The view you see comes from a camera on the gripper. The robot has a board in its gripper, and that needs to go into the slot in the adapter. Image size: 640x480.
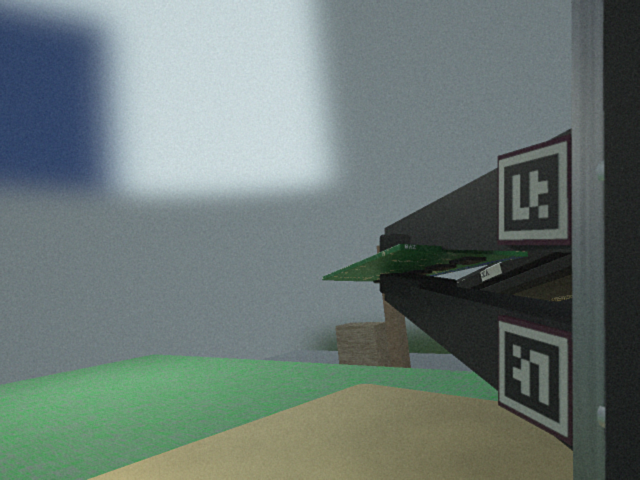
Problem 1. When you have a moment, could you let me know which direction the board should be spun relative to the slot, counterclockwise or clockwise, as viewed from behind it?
Counterclockwise

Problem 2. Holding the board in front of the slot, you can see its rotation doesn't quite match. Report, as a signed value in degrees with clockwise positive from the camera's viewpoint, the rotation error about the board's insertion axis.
+9 degrees

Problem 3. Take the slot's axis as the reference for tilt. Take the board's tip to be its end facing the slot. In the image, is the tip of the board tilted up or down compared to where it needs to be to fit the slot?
down

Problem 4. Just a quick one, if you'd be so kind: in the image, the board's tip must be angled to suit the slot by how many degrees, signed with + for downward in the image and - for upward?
-3°

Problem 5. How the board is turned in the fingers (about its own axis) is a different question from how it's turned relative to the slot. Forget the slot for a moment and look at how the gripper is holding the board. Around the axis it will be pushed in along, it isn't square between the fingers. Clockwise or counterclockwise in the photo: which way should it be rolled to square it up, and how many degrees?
clockwise, 11 degrees

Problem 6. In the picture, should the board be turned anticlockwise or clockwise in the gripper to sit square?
clockwise

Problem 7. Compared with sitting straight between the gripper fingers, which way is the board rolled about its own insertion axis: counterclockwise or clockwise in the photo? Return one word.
counterclockwise

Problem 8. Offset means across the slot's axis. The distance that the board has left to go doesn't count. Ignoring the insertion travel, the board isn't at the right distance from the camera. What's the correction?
Bring it closer to the camera.

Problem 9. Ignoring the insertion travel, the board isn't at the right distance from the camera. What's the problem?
It's too far from the camera.
